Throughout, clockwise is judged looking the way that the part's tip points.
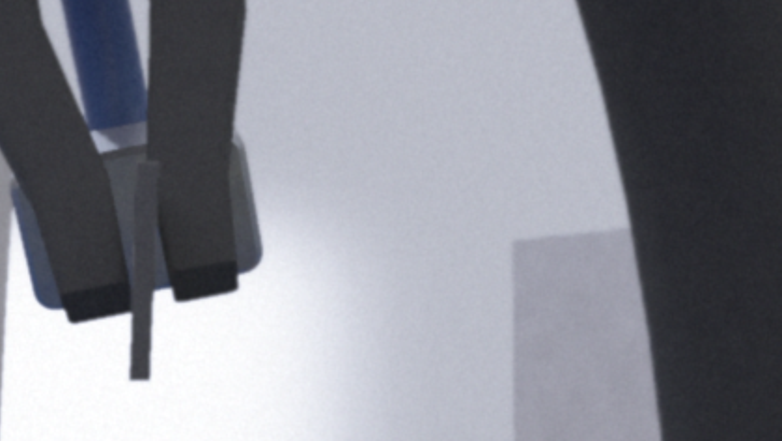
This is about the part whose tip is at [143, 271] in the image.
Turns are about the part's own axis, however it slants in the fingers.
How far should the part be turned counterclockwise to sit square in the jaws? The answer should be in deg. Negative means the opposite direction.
-13
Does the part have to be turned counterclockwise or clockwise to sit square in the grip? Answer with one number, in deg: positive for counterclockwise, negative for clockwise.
-13
